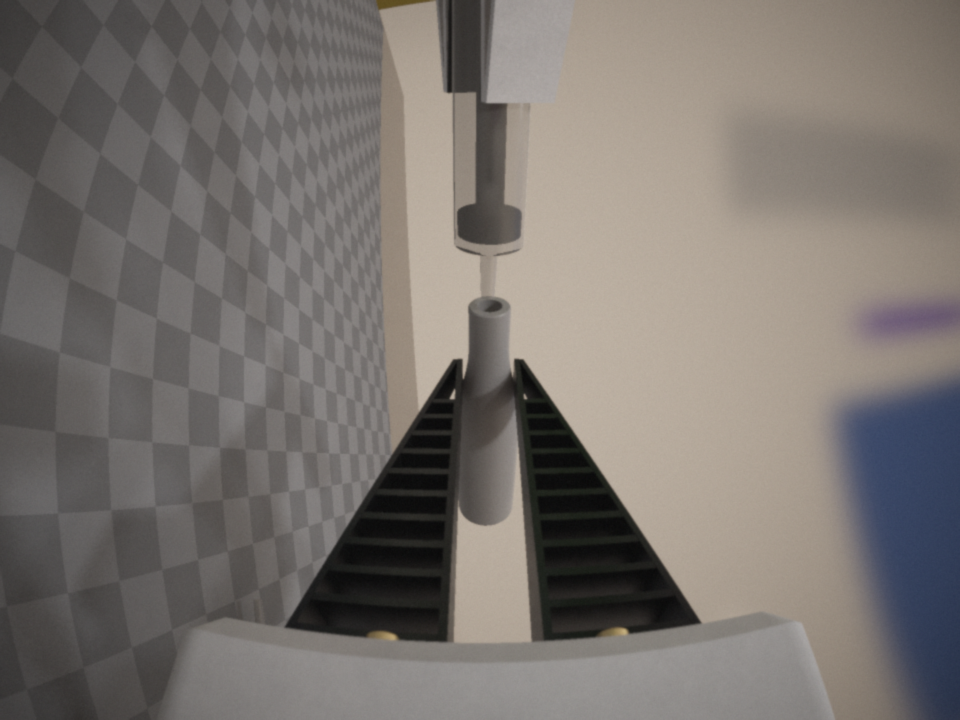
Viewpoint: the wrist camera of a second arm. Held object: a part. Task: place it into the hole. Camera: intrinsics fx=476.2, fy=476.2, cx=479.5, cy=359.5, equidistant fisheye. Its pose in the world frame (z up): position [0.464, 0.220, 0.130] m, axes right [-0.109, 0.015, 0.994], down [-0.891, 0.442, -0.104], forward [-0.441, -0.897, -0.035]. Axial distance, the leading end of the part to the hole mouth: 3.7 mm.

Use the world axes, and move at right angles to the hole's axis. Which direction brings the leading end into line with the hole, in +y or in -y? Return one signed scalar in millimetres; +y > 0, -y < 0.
-1
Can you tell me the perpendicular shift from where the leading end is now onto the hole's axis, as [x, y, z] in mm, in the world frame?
[0.1, -1.1, 0.7]
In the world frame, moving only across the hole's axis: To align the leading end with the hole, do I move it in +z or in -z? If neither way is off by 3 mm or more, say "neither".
neither
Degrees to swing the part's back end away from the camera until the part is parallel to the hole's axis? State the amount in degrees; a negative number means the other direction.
0
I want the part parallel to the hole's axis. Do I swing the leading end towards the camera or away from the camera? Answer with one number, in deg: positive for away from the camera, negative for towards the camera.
0
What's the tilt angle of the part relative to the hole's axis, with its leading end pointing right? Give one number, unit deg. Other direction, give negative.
0
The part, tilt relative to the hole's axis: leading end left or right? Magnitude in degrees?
0°
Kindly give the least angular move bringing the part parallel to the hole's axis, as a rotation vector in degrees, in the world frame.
[0, 0, 0]
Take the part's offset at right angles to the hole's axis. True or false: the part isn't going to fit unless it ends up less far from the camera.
False
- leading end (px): (487, 296)
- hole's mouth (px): (489, 305)
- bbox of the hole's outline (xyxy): [476, 299, 502, 312]
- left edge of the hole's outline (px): (476, 305)
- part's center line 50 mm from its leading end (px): (491, 119)
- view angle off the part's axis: 62°
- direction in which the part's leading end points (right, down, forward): [-0.01, 0.81, 0.59]
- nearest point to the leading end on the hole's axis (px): (489, 294)
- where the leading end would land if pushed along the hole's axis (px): (487, 307)
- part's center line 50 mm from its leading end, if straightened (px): (489, 119)
